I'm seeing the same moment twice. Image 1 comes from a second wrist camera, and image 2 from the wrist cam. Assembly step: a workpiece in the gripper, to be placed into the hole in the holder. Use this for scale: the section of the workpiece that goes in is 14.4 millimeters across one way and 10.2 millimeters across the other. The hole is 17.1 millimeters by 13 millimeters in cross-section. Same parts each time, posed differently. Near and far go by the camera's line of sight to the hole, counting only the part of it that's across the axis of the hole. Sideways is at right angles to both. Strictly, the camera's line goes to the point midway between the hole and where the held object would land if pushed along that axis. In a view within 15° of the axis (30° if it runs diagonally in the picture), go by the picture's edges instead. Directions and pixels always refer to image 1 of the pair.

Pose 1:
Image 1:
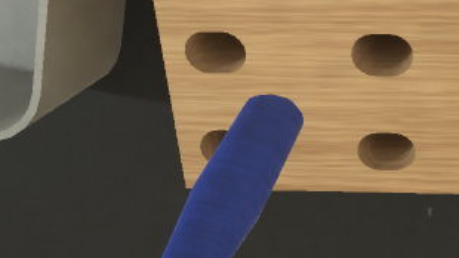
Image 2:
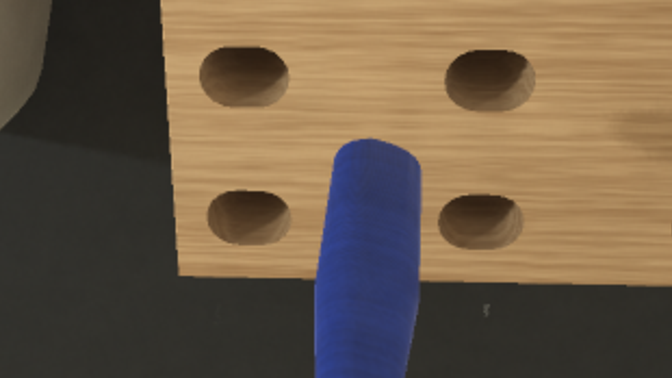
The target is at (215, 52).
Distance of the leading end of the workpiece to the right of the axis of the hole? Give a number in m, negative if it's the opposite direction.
0.021
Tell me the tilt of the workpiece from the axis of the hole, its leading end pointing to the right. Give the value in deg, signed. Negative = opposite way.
1.8
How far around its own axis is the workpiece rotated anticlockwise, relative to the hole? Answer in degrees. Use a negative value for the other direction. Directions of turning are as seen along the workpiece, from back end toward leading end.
-15.5
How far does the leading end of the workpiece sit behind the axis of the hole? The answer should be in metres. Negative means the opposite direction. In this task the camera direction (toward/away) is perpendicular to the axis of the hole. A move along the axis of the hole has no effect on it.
-0.014

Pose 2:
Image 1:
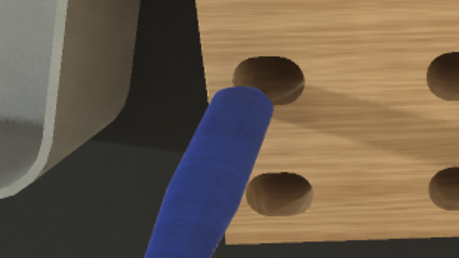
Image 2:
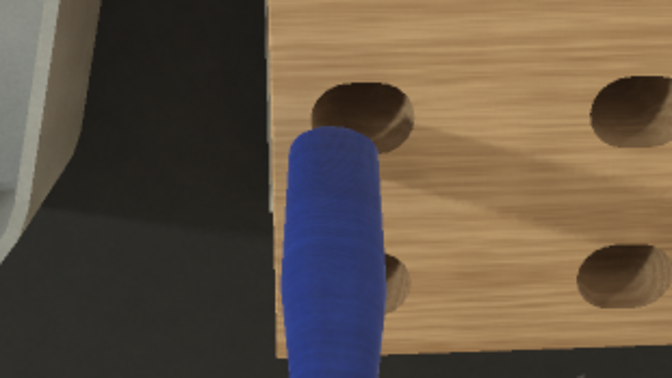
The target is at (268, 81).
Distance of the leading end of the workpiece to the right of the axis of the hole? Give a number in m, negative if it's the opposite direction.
-0.003
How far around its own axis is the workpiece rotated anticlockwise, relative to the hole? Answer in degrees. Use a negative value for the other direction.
-6.6
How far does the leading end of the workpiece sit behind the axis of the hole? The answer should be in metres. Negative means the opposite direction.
0.005
